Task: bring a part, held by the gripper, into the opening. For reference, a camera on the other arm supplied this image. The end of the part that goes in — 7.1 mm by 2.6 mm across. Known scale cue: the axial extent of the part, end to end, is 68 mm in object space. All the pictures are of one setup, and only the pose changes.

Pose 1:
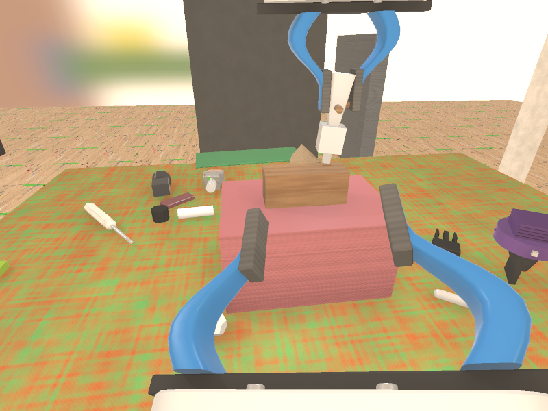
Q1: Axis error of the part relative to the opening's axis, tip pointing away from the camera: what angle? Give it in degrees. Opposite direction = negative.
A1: -2
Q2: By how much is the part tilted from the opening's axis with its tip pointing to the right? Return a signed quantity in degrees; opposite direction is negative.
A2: -6
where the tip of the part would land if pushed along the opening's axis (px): [325, 165]

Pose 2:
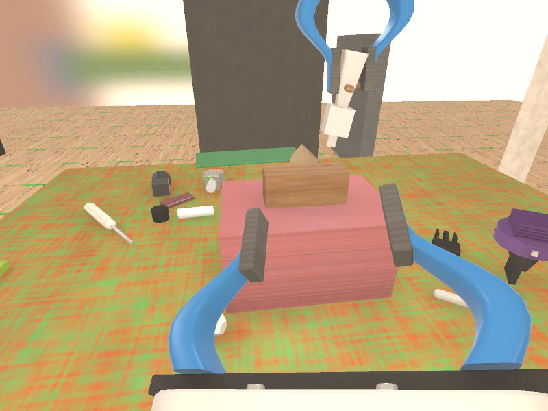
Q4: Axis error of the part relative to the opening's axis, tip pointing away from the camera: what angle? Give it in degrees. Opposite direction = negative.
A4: -4
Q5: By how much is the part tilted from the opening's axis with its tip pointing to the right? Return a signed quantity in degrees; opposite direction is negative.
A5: -9
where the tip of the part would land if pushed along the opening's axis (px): [328, 166]

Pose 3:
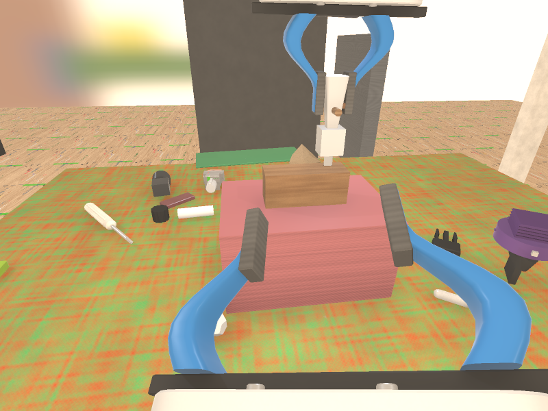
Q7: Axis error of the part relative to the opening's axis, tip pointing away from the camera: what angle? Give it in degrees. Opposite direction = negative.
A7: 0
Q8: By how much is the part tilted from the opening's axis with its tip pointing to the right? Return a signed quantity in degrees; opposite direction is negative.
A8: 0
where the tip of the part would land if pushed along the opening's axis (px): [327, 165]

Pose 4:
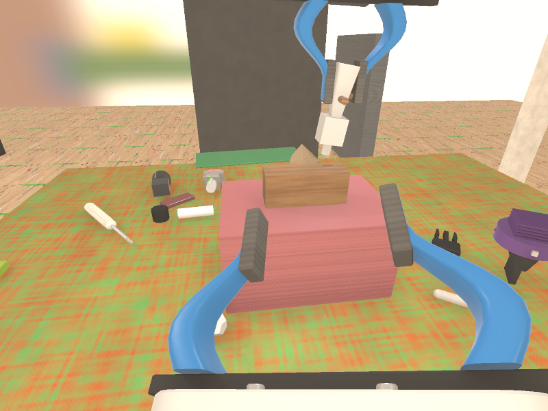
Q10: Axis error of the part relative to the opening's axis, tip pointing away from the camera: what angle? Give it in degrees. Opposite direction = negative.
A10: -2
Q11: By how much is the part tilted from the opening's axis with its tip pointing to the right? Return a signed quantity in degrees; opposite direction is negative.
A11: -9
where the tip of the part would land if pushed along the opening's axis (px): [324, 164]

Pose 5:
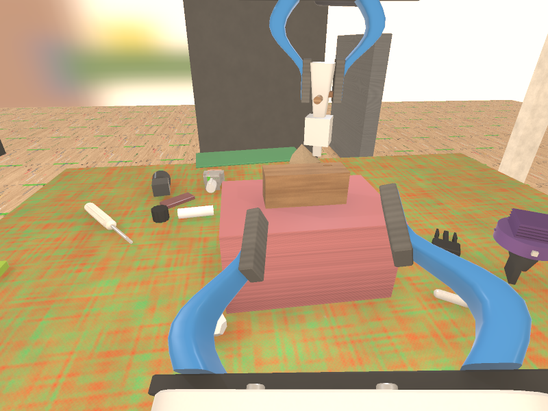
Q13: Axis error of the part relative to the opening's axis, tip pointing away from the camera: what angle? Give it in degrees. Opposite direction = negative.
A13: 0
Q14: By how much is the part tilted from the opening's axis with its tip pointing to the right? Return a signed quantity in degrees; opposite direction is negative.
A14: 0
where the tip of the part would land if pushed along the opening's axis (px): [316, 165]
